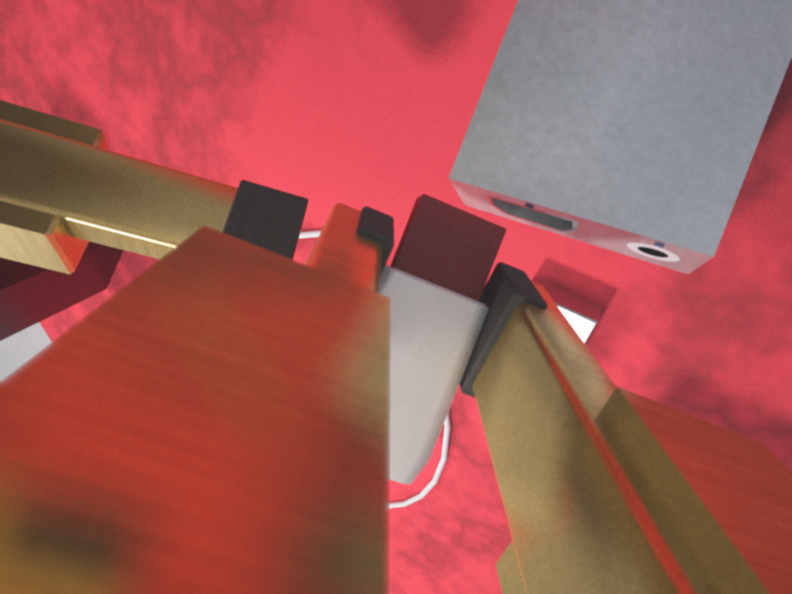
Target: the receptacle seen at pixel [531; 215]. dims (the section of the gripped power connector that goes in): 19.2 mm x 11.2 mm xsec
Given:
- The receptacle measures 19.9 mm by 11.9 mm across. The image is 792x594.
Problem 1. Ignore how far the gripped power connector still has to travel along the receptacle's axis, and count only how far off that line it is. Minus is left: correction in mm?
15.6 mm
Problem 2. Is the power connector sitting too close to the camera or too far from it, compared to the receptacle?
Too close
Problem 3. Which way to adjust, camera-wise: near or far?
Far.
